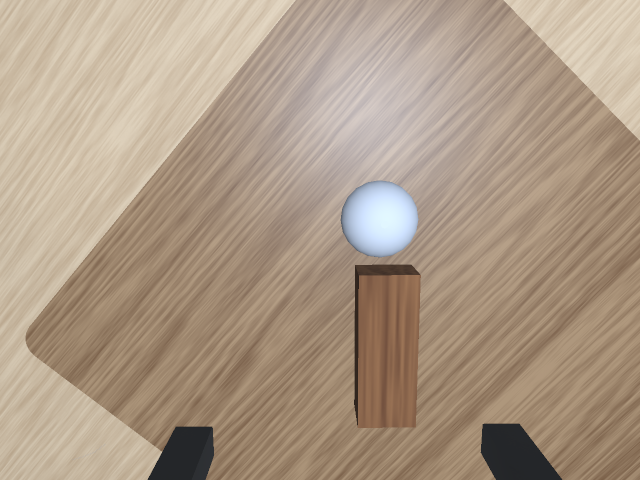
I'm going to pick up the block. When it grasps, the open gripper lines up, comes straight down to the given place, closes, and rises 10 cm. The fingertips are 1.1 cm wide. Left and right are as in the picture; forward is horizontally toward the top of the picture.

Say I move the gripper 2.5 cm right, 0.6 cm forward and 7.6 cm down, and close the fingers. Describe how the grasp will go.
It's held firmly, and lifts cleanly.
